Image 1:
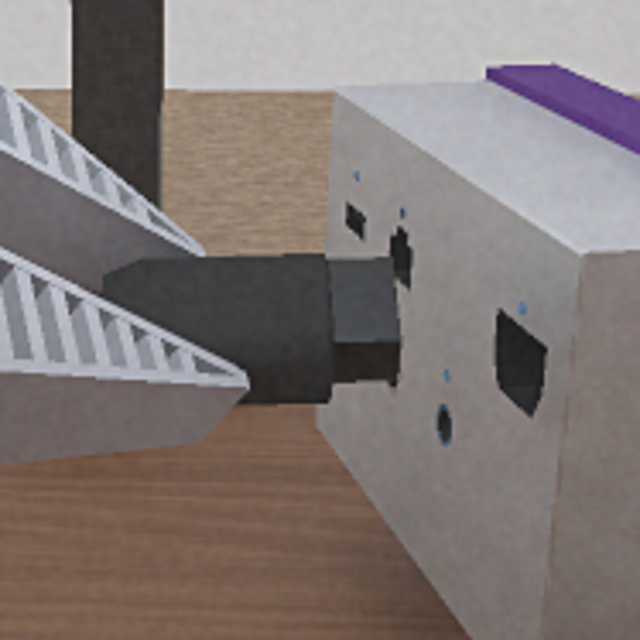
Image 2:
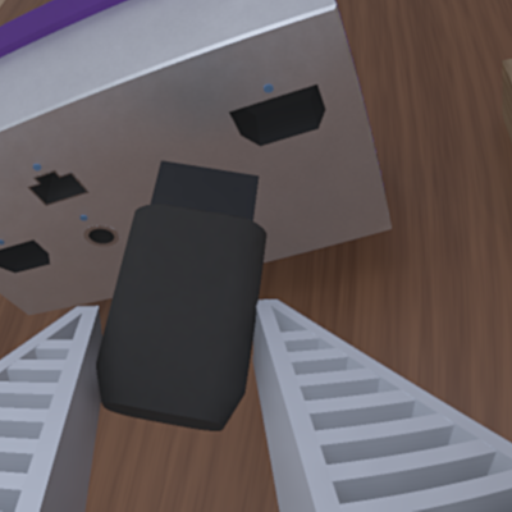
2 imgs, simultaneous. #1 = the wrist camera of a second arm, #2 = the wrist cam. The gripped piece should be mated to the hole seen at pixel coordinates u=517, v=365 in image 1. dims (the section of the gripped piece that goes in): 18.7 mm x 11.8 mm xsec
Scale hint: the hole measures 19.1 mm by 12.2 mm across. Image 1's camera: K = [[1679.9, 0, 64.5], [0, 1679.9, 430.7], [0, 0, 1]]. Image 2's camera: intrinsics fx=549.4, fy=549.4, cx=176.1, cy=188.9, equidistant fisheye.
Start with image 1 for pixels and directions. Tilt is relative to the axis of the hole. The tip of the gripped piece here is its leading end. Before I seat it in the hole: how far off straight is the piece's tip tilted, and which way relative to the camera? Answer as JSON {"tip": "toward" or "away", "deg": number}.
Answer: {"tip": "toward", "deg": 13}
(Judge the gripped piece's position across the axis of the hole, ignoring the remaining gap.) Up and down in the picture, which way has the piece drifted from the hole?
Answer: Up
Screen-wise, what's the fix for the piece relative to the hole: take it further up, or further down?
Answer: Take it further down on the screen.
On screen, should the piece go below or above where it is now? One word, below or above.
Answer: below
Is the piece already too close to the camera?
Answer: No
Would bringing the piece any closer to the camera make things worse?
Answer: No
